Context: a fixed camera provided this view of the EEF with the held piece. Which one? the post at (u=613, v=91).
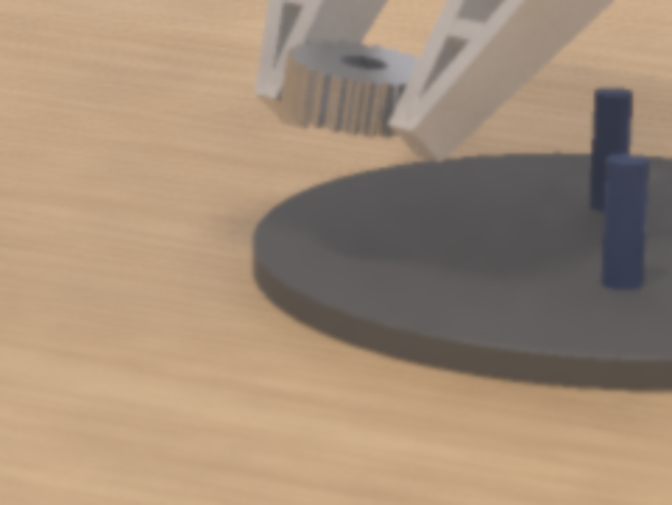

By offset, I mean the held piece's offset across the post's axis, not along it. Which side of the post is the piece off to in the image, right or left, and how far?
Left, 34.8 mm
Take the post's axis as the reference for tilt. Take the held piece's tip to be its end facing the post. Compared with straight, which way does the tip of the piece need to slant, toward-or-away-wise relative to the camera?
Toward the camera
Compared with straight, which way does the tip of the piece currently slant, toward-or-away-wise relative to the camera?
Away from the camera
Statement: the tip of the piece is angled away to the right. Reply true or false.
false
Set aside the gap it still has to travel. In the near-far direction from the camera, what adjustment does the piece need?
Move it farther from the camera.
